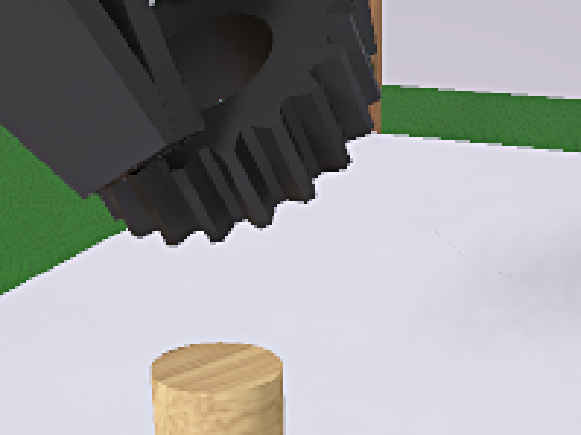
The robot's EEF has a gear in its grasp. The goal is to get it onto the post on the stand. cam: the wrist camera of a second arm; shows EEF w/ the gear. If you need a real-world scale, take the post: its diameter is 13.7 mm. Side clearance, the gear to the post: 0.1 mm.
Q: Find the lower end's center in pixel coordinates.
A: [238, 137]
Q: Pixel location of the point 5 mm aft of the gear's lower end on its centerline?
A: [217, 94]
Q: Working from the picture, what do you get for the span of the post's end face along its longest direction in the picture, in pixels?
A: 133
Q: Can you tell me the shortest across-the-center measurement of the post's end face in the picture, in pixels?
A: 51
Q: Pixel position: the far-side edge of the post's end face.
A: [216, 342]
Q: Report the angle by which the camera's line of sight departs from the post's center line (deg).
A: 68
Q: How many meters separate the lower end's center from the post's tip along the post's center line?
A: 0.022 m
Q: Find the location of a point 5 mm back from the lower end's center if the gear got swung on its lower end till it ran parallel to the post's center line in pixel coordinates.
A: [236, 82]
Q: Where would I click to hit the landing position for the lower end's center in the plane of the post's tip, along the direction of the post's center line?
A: [247, 355]
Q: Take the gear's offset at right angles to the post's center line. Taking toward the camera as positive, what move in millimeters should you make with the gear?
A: 3 mm
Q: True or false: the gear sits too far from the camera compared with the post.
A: True
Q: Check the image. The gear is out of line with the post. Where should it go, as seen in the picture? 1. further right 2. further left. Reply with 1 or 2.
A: 2
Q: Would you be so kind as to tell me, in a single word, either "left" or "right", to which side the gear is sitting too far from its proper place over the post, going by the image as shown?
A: right
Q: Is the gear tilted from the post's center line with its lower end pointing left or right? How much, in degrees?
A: 21 deg right
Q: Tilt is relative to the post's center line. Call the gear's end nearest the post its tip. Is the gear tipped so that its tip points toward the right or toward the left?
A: Its tip points toward the right.
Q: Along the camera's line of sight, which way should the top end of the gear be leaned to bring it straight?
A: Away from the camera
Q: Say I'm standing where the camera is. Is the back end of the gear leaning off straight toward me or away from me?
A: Toward
